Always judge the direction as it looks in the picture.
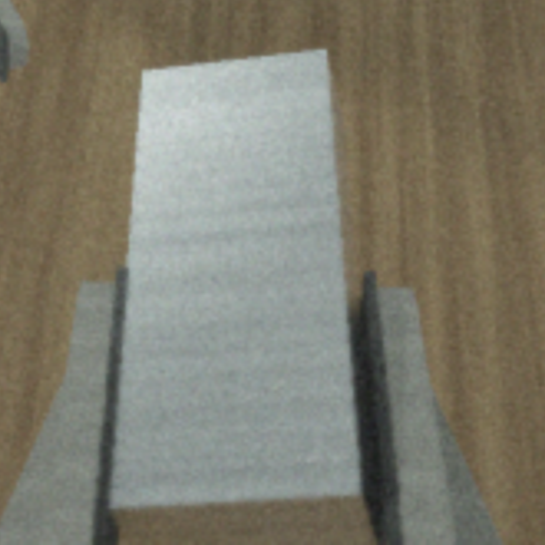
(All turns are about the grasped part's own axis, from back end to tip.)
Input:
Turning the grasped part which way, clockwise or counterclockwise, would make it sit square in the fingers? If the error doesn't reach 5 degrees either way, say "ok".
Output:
clockwise

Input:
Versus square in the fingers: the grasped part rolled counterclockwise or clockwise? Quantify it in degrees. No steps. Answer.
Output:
11 degrees counterclockwise
